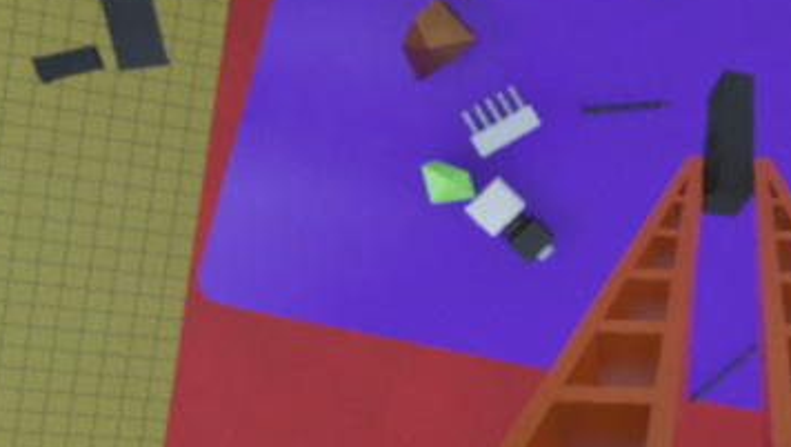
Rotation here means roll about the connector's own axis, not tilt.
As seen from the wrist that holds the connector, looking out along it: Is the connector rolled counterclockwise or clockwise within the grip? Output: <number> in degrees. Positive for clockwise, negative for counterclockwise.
18
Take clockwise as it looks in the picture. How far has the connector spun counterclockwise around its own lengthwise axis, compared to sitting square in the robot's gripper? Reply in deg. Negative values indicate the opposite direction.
-18
